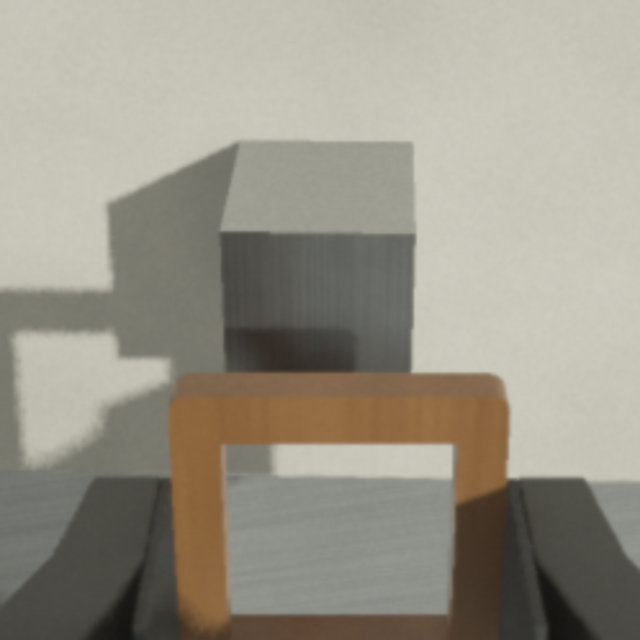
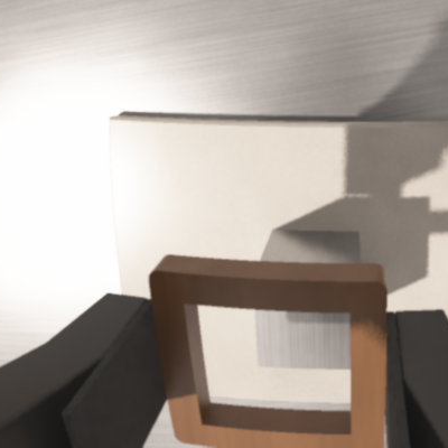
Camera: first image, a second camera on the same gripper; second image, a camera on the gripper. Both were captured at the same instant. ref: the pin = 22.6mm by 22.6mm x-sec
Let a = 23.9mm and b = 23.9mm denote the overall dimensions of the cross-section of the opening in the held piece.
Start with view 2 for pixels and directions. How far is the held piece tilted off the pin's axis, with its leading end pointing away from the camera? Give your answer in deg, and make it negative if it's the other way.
-3
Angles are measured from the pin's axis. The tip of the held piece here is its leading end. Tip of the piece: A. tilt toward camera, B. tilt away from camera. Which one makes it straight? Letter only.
B
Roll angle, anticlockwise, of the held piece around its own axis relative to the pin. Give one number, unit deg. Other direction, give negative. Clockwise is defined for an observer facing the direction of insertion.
0
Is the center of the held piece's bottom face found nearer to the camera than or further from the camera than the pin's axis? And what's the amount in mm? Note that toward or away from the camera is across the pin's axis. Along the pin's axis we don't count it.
9.2 mm nearer
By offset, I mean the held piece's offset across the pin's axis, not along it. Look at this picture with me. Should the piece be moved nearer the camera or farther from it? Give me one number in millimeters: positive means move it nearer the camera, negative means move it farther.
-9.2 mm
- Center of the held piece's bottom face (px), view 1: (339, 519)
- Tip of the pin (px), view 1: (318, 323)
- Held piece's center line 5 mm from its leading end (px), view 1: (339, 541)
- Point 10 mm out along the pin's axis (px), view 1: (314, 359)
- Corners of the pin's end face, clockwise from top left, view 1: (219, 231), (416, 234), (410, 409), (226, 406)
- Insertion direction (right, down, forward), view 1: [0.03, -0.55, 0.84]
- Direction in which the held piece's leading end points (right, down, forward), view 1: [0.00, -0.50, 0.87]
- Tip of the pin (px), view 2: (308, 325)
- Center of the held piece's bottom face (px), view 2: (275, 353)
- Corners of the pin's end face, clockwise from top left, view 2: (252, 276), (362, 279), (362, 369), (258, 366)
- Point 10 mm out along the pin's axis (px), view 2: (305, 348)
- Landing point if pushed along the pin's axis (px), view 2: (291, 284)
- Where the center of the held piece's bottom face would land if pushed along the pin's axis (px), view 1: (345, 398)
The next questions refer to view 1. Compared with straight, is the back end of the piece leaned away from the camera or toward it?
Toward the camera
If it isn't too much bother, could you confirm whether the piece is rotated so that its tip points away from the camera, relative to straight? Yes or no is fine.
Yes
